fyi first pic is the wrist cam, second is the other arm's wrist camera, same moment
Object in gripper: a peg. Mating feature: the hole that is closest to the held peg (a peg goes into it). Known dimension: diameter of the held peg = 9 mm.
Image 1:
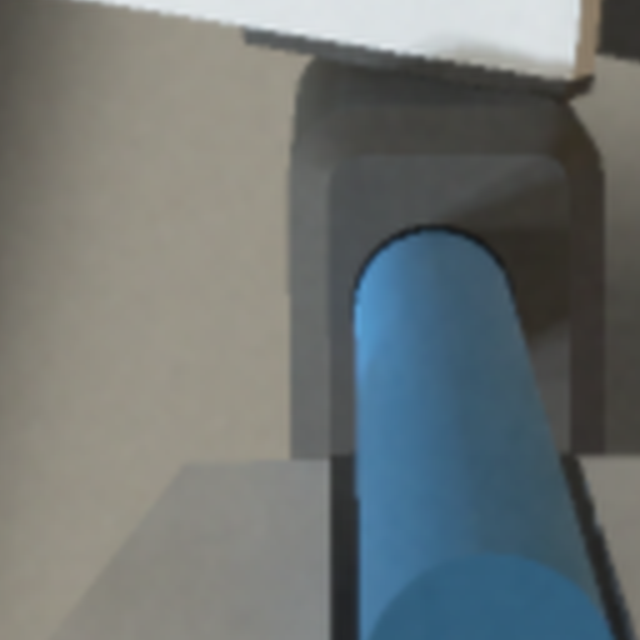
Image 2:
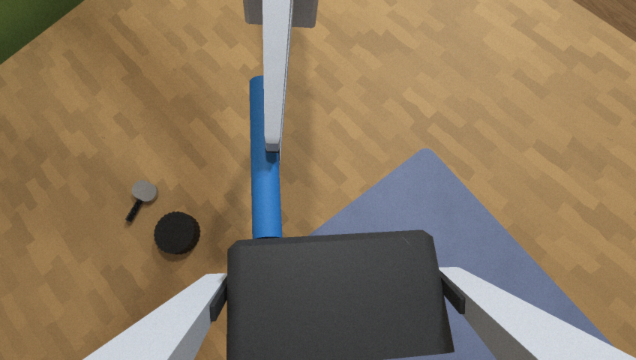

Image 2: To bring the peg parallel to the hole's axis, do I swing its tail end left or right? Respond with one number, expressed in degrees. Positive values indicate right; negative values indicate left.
0
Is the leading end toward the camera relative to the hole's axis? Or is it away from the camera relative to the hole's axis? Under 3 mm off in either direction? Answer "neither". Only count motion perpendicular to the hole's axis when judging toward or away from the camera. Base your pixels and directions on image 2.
neither
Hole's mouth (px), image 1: (433, 305)
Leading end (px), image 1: (433, 309)
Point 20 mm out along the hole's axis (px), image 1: (450, 398)
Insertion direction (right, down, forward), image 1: [0.00, -0.05, 1.00]
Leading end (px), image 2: (267, 239)
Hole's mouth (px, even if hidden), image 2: (267, 242)
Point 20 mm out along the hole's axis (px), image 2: (265, 180)
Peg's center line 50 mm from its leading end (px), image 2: (262, 97)
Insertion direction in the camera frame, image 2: [0.08, 0.93, -0.35]
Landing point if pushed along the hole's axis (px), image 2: (267, 242)
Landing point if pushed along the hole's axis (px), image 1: (433, 306)
